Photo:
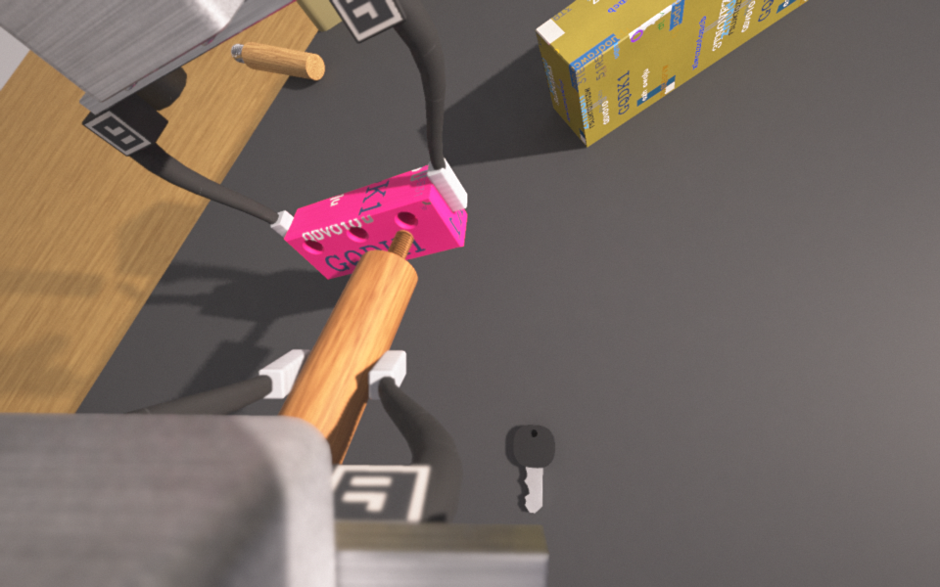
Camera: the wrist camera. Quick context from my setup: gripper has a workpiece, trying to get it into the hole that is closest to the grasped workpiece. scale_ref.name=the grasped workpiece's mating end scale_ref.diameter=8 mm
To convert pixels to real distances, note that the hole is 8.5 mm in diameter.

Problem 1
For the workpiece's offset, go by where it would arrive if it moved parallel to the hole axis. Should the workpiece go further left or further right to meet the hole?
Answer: left
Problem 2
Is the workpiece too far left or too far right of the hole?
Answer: right
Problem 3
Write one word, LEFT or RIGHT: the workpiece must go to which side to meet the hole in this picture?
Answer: LEFT
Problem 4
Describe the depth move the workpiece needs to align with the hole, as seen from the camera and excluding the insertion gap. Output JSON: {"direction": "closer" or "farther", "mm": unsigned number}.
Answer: {"direction": "closer", "mm": 1.0}
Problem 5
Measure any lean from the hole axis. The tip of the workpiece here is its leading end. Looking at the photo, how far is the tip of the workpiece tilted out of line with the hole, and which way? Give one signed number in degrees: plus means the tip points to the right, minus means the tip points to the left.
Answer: 9°
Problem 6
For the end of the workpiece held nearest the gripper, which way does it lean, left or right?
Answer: left
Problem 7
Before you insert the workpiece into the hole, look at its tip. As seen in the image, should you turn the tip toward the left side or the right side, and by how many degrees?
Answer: The left side, 9 degrees
